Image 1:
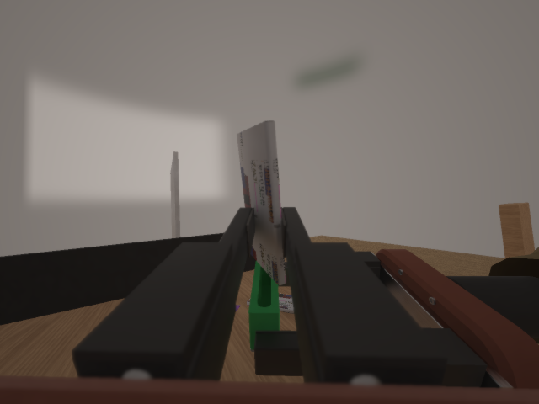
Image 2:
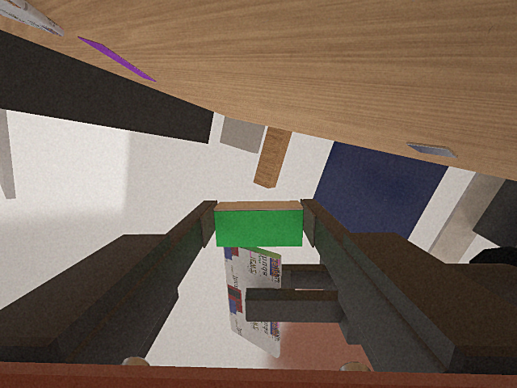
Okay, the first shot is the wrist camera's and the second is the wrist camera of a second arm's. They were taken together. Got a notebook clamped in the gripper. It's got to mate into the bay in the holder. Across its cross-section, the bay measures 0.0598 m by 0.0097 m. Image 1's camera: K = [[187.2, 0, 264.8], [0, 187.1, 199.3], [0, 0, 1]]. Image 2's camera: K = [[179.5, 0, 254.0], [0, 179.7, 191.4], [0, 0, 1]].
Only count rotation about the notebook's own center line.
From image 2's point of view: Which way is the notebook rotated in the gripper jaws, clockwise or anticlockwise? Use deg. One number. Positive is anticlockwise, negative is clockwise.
-28
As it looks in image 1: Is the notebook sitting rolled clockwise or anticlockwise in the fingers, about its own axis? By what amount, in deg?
Anticlockwise, 28°
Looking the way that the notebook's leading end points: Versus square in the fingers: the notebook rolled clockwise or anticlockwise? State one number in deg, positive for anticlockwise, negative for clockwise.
28
